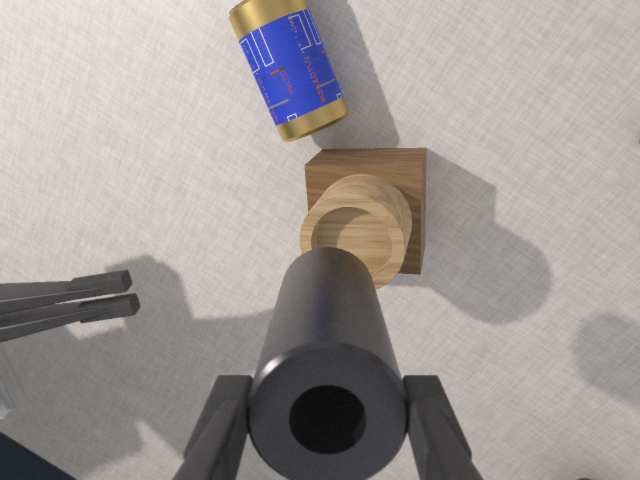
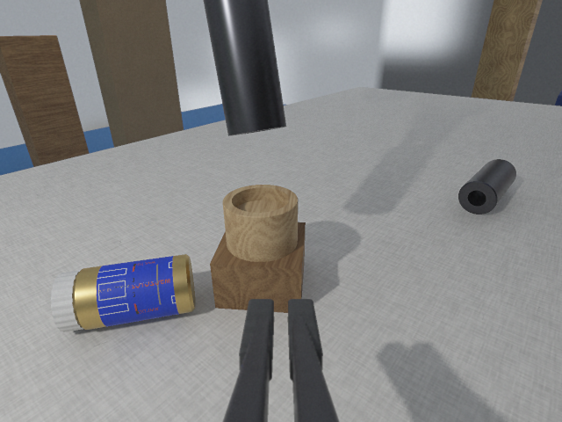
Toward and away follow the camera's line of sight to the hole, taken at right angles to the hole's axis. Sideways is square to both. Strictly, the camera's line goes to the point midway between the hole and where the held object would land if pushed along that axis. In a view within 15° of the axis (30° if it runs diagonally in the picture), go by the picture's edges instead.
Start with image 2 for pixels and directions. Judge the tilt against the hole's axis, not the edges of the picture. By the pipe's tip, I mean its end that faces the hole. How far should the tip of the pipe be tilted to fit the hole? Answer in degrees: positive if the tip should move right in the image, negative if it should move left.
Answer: -7°
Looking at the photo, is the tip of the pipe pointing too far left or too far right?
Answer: It's pointing too far right.
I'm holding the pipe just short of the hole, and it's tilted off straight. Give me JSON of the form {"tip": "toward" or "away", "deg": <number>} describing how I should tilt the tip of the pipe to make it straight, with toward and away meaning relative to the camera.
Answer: {"tip": "away", "deg": 16}
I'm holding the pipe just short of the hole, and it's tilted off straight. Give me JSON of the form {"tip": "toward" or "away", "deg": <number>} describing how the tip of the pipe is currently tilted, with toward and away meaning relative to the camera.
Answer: {"tip": "toward", "deg": 16}
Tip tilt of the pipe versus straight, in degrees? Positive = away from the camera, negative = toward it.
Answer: -16°
